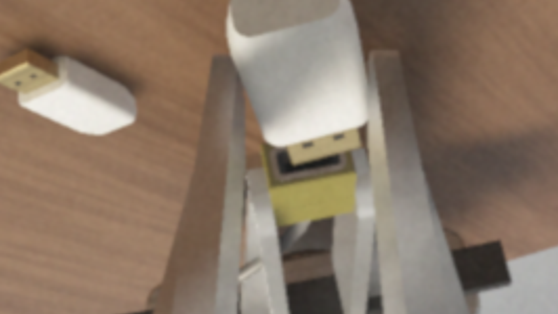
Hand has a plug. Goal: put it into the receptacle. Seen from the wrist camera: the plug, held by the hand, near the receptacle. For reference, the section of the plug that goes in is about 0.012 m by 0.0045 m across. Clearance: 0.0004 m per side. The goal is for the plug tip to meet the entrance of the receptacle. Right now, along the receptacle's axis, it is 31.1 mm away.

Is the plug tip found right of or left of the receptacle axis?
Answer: Right
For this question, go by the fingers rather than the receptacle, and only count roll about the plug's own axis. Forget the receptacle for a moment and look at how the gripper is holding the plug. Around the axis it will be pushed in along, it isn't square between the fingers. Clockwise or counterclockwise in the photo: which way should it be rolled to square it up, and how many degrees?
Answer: clockwise, 11 degrees
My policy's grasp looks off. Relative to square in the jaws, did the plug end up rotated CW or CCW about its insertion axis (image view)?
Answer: CCW
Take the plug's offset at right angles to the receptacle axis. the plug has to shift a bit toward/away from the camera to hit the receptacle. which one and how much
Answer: away, 10.4 mm
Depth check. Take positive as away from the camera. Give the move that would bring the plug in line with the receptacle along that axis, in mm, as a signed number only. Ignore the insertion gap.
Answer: +10.4
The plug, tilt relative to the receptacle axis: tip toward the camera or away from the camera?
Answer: Toward
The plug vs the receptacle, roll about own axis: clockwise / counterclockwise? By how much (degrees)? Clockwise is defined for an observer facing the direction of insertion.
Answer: 1 deg counterclockwise
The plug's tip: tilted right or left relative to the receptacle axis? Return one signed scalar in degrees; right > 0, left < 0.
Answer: 8
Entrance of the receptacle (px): (308, 158)
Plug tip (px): (324, 144)
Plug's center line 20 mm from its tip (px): (307, 86)
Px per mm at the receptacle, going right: 4.9
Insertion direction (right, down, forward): [-0.01, 0.42, 0.91]
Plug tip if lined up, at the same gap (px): (305, 90)
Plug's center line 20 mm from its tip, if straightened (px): (325, 93)
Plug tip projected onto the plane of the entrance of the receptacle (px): (324, 205)
